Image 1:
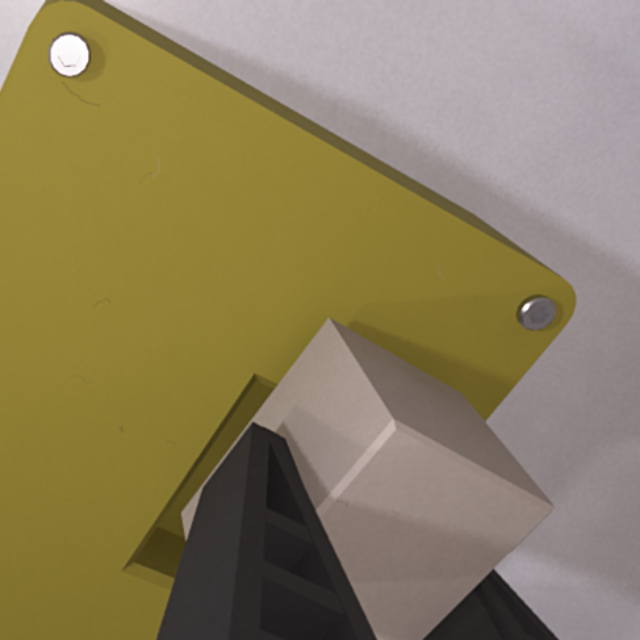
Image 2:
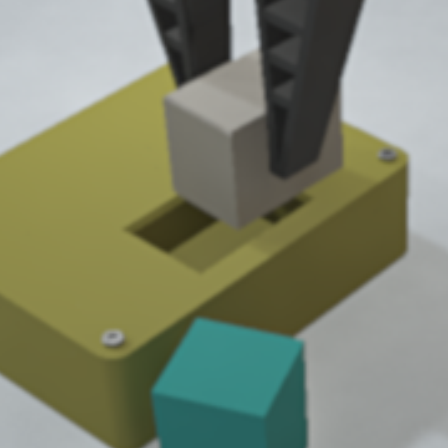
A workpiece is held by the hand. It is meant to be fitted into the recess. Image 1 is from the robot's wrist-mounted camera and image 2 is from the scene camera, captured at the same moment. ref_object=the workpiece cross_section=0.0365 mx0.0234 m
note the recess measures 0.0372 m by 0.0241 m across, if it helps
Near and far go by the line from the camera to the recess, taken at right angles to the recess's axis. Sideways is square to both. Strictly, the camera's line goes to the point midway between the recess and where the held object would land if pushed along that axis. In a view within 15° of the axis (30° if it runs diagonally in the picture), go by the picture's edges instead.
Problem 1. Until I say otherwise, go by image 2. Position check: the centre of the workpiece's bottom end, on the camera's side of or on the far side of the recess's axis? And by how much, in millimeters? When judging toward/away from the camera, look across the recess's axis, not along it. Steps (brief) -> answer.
Image 2: leading end at (259, 180), recess at (219, 213)
Image 1: leading end at (315, 452), recess at (259, 511)
Let g be the gap along the axis, d the offset away from image 2's camera, and s the offset to the right in image 2
s ≈ 10.4 mm
In image 2 it looks 7.4 mm out along the axis: 0.81 g + 0.59 d - 0.01 s = 7.4
In image 1 it looks -5.9 mm out along the axis: 0.62 g - 0.79 d - 0.01 s = -5.9
Solving: g = 2.5 mm, d = 9.3 mm
Final answer: Far side, 9.3 mm

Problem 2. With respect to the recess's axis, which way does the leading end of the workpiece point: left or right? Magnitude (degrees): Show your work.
Leading end at (259, 180)
20 mm back along its center line: (254, 112)
If it were straight, that would be at (254, 112)
The difference has a component of 0.0 px left
At about 4.15 px/mm, that's 0.0 / 4.15 = 0.0 mm
Its tail end leans asin(0.0 / 20) = 0° that way
Final answer: 0°

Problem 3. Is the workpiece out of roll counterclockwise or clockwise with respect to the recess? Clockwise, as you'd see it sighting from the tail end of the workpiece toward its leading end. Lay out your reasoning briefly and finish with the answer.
Across its leading end, its midline runs from (207, 211) to (308, 151)
Matched to the recess, that would run from (209, 212) to (306, 150)
So it's rolled about 3° clockwise
Final answer: Clockwise
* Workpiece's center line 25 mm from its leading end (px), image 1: (365, 565)
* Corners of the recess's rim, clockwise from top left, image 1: (257, 385), (393, 449), (259, 617), (133, 567)
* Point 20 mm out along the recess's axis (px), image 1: (285, 600)
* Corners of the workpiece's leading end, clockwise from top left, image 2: (176, 193), (278, 135), (339, 168), (238, 230)
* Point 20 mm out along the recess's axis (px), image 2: (213, 145)
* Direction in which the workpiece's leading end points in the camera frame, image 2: [-0.02, 0.72, 0.70]
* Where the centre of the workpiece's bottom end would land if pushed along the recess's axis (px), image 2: (259, 189)
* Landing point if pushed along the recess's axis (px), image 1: (311, 443)
